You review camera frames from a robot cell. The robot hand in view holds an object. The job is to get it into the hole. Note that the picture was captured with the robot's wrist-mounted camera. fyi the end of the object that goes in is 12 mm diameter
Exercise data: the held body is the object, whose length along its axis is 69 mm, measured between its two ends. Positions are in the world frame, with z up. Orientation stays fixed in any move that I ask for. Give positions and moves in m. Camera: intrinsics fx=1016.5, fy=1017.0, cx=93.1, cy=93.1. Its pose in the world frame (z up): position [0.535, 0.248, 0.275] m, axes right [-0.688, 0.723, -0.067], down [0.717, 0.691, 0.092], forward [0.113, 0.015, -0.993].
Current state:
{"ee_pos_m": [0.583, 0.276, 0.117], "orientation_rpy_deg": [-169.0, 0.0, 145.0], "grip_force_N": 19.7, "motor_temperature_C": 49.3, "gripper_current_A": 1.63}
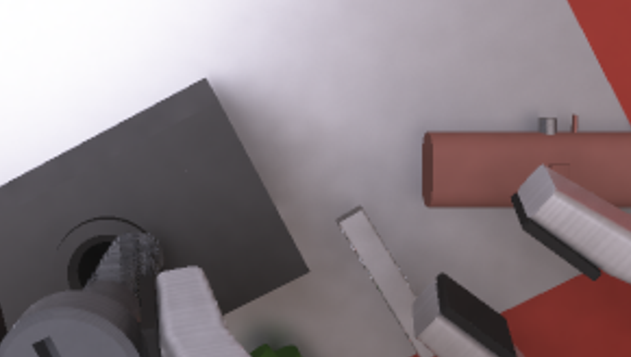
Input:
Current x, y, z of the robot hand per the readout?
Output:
[0.583, 0.276, 0.117]

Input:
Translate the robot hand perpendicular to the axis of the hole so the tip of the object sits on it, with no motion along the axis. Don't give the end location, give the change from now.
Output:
[0.007, -0.002, 0.000]

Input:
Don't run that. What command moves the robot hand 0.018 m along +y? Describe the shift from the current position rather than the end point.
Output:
[0.000, 0.018, 0.000]
